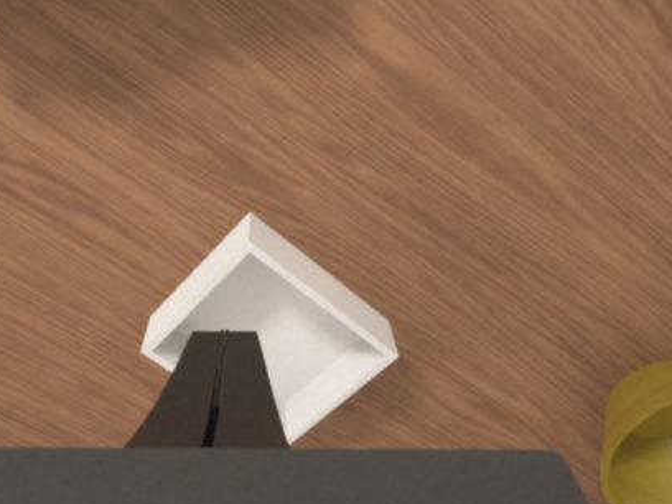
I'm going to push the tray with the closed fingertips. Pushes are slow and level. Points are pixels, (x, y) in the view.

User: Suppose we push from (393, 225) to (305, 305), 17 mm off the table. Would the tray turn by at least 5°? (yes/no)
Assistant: no
